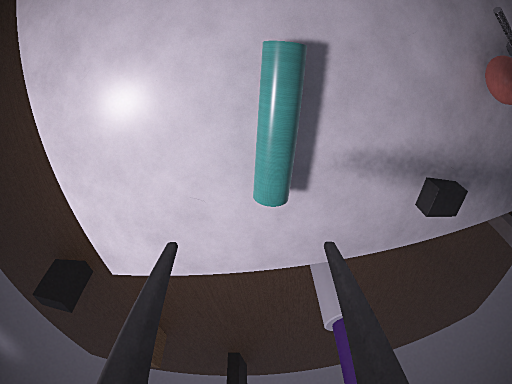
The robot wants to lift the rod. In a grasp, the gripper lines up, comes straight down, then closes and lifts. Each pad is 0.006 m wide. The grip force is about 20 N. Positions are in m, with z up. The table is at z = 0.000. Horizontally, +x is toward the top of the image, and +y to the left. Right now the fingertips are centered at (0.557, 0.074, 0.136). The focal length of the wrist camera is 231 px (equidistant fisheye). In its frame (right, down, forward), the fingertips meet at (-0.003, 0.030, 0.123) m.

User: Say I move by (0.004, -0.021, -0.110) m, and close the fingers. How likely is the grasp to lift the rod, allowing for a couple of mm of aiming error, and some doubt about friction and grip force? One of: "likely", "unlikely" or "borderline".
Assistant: borderline

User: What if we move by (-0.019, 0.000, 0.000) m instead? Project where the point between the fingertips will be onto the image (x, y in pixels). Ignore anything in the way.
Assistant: (251, 268)

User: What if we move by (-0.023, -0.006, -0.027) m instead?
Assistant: (259, 243)
